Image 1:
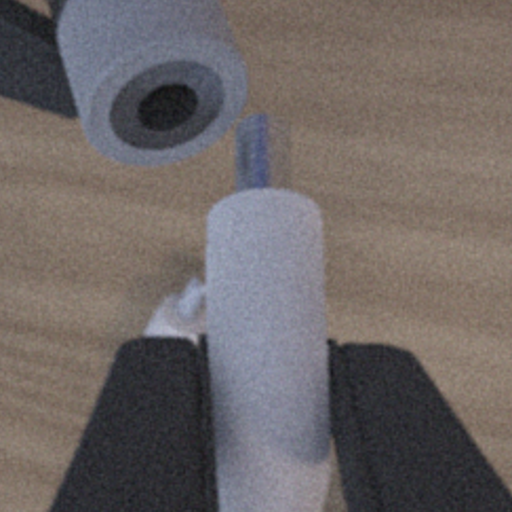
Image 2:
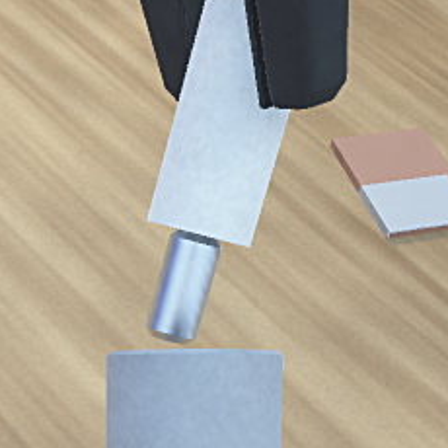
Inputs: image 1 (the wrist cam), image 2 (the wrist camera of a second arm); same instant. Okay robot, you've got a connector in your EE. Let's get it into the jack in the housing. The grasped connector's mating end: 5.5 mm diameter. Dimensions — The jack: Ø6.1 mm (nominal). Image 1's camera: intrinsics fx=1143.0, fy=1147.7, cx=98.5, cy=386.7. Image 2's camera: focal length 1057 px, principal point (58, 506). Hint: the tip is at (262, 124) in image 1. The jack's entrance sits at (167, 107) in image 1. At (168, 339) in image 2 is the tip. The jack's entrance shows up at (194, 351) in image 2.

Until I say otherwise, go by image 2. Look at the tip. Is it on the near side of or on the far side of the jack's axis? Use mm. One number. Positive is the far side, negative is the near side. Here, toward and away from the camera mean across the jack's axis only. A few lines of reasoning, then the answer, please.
Image 2: tip at (168, 339), jack at (194, 351)
Image 1: tip at (262, 124), jack at (167, 107)
Let g be the gap along the axis, d the offset away from image 2's camera, and s the offset to the right in image 2
s ≈ -2.5 mm
In image 2 it looks 1.3 mm out along the axis: 1.0 g - 0.03 d = 1.3
In image 1 it looks 8.2 mm across the axis (right is positive): 0.67 d - 0.75 s = 8.2
Solving: g = 1.6 mm, d = 9.4 mm
Answer: +9.4
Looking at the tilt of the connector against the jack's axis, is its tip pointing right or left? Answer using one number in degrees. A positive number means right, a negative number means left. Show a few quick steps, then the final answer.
Tip at (168, 339)
20 mm back along its center line: (223, 142)
If it were straight, that would be at (170, 141)
The difference has a component of 52.6 px right
At about 10.04 px/mm, that's 52.6 / 10.04 = 5.2 mm
Its rear end leans asin(5.2 / 20) = 15° that way, so its tip points left
Answer: -15
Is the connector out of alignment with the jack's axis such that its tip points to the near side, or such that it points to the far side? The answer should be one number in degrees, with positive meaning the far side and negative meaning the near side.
+8
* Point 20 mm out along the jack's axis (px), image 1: (224, 268)
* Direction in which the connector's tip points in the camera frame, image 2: [-0.24, 0.93, 0.27]
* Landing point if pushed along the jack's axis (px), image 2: (168, 354)
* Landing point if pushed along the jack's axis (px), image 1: (257, 112)
